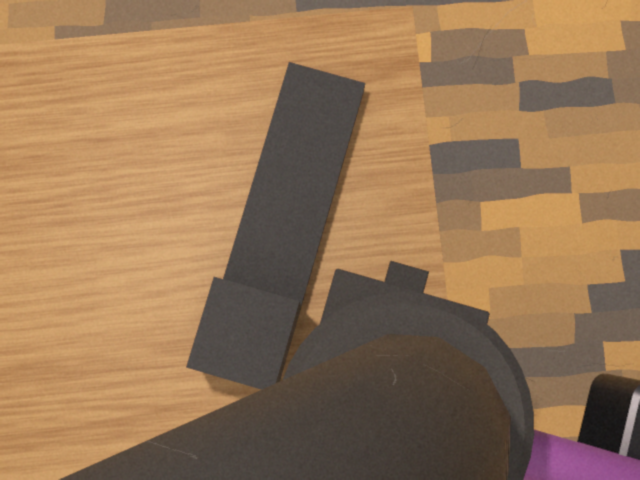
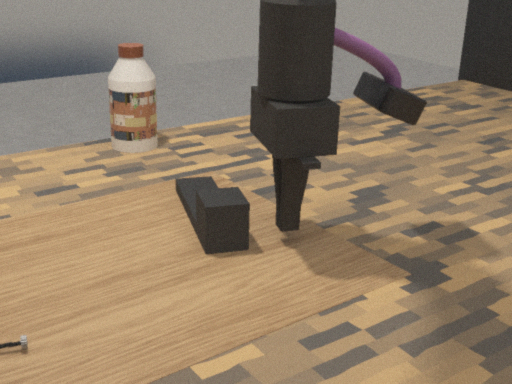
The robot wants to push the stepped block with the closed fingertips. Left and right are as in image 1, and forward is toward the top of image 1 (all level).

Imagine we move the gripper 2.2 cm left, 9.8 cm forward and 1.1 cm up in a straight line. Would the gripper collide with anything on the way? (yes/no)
no
